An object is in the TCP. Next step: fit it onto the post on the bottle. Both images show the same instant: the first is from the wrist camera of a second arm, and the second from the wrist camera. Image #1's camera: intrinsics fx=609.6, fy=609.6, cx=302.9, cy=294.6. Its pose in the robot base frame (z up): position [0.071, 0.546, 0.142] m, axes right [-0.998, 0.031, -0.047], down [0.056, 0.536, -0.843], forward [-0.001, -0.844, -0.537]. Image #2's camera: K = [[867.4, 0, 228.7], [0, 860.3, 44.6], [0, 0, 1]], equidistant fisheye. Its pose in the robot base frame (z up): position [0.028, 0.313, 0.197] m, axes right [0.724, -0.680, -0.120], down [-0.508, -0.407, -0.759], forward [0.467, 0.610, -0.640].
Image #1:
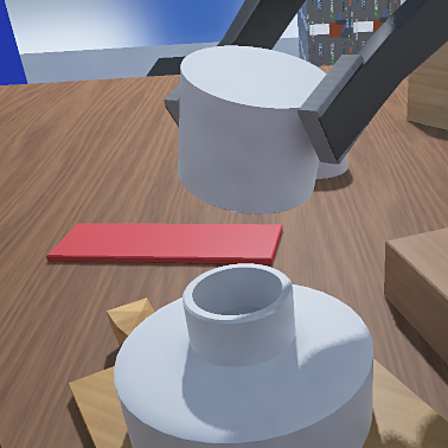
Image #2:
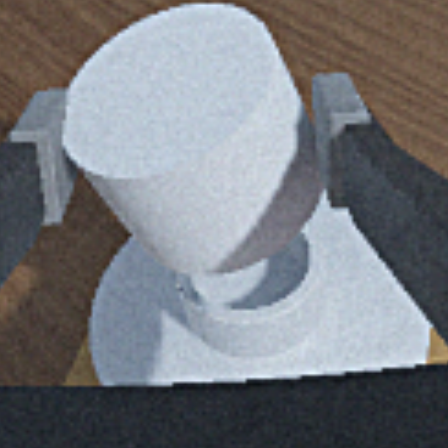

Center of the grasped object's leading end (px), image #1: (247, 176)
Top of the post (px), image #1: (237, 289)
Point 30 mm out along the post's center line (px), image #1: (225, 191)
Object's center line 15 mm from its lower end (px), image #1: (252, 123)
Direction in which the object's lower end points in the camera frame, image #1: [-0.16, 0.75, 0.64]
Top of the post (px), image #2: (248, 257)
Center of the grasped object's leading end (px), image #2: (227, 188)
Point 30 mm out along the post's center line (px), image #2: (231, 162)
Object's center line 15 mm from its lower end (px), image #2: (194, 134)
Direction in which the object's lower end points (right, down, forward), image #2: [0.36, 0.69, 0.62]
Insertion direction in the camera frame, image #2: [0.12, 0.76, 0.64]
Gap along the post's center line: 31.7 mm
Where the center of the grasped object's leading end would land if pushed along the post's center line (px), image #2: (246, 287)
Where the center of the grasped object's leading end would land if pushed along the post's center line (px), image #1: (257, 279)
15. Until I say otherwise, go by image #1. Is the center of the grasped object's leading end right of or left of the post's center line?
Right
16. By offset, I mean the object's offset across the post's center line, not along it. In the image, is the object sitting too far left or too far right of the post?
Right
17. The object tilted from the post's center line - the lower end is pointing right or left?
Left
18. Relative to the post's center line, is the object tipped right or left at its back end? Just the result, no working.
Right
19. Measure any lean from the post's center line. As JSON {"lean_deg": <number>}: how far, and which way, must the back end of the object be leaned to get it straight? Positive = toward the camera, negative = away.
{"lean_deg": -10}
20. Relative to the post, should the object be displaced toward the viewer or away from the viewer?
Toward the viewer
